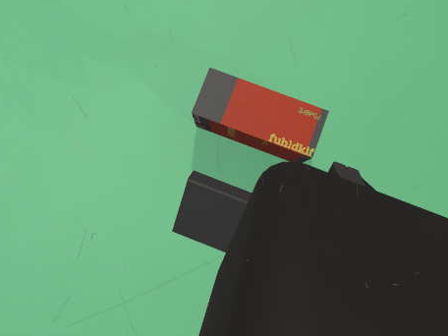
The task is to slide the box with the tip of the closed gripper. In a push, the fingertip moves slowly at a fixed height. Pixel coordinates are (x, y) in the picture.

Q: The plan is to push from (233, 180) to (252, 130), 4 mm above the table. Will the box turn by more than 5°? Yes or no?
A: No
